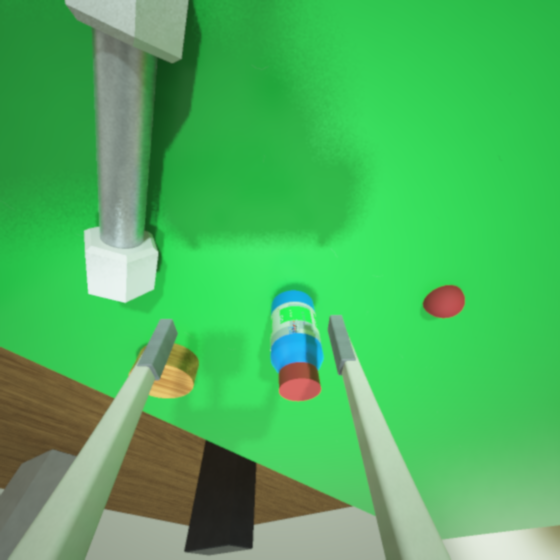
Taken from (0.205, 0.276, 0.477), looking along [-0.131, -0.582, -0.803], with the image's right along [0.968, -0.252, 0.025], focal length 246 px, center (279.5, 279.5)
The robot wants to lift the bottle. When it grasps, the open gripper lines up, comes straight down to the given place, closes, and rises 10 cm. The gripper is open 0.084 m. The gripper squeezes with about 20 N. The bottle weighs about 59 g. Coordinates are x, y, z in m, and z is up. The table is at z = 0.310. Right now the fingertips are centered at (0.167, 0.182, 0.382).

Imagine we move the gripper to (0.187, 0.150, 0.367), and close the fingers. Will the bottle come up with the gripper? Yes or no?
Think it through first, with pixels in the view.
Open fingertips: (234, 335) and (359, 332)
Their height above the table: 0.057 m
Way in: clear.
Between the pads: nothing. They close 0.005 m to the side of it.
Answer: No
